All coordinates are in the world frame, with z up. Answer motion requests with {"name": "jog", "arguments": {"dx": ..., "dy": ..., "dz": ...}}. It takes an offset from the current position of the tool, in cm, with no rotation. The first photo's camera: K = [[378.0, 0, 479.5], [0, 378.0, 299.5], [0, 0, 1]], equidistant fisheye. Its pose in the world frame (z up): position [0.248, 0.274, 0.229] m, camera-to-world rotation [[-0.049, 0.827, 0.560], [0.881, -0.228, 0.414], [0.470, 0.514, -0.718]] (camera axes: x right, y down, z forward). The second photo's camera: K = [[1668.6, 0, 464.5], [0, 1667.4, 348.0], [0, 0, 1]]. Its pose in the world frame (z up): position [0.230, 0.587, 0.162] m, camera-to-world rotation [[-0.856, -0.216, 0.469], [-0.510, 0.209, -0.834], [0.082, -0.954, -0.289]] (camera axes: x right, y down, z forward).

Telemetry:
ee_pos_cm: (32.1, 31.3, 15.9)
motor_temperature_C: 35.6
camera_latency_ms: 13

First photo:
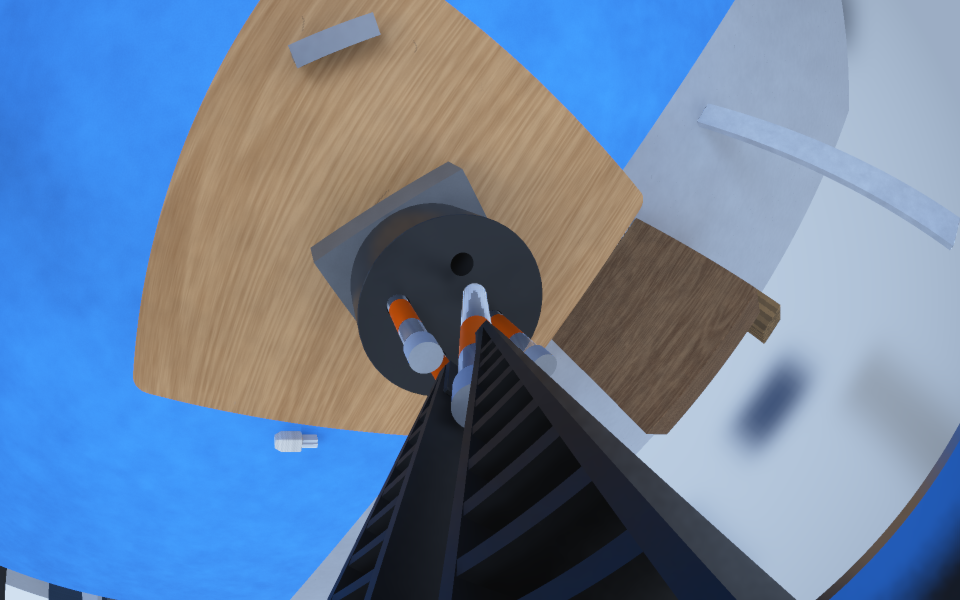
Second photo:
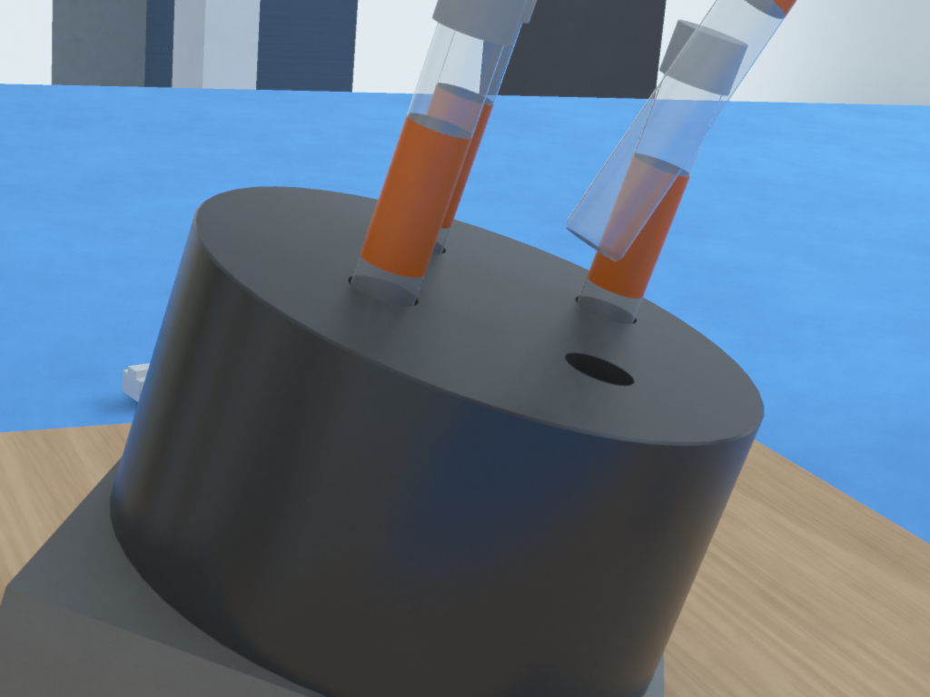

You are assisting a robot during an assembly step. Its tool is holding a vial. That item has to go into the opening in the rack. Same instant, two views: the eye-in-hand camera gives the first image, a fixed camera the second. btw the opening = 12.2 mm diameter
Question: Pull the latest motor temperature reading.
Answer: 35.6 C
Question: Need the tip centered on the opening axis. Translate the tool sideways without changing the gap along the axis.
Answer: {"name": "jog", "arguments": {"dx": -0.9, "dy": 0.1, "dz": -0.2}}
